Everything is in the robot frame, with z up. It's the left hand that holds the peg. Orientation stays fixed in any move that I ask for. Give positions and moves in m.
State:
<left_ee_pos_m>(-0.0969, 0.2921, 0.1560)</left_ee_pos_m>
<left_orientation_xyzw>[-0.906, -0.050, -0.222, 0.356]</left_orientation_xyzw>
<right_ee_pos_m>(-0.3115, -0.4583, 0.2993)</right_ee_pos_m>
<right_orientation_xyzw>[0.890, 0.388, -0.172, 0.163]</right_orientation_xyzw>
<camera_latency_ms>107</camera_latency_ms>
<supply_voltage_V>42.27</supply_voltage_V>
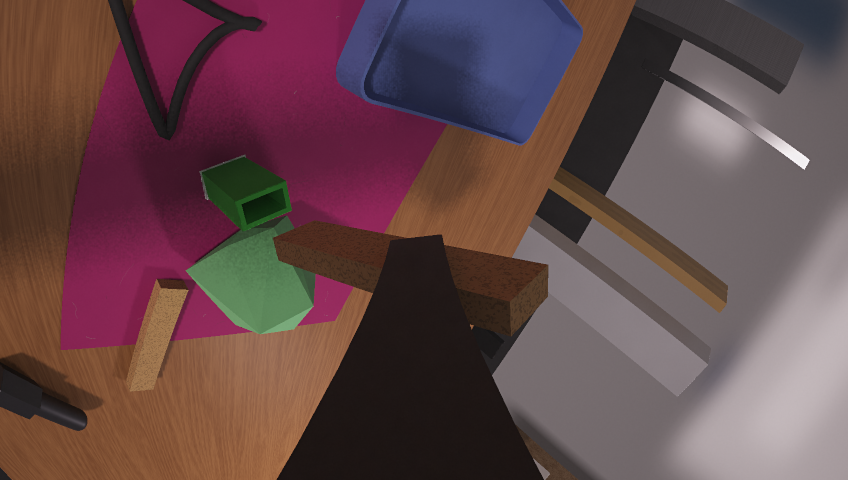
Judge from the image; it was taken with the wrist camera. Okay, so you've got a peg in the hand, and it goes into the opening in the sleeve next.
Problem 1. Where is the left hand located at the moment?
(-0.0969, 0.2921, 0.1560)
